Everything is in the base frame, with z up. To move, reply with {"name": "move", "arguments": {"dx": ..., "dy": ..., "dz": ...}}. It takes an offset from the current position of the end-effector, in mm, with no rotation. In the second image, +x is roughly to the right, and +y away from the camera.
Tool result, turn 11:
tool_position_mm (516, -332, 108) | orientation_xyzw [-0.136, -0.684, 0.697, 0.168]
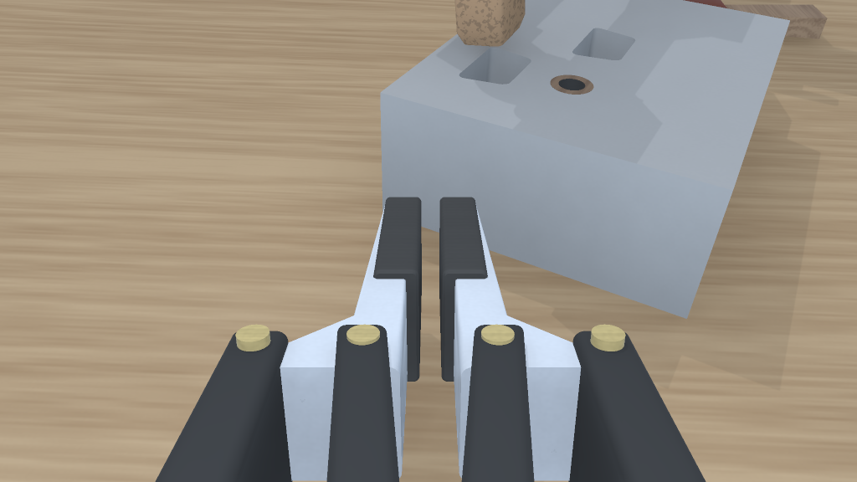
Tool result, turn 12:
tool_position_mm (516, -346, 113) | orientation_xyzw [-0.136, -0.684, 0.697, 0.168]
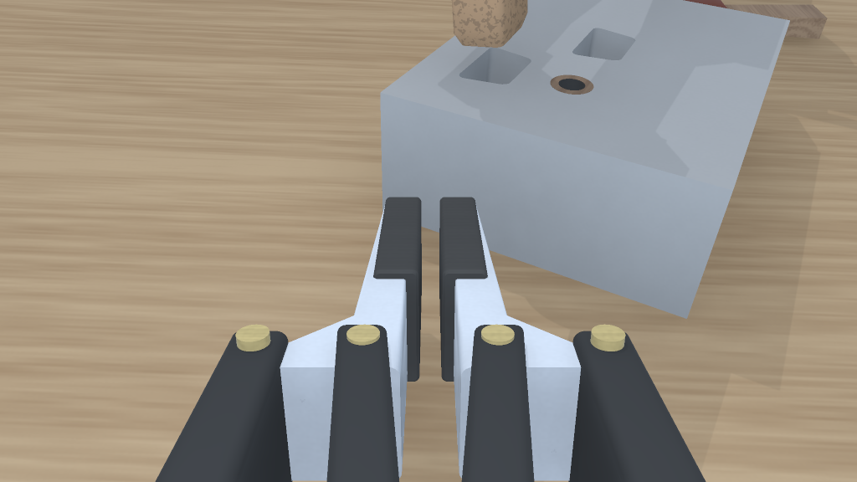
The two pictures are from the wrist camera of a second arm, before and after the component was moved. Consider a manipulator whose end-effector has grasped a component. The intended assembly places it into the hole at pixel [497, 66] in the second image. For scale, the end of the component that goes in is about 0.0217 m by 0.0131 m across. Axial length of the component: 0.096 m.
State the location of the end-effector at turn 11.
(516, -332, 108)
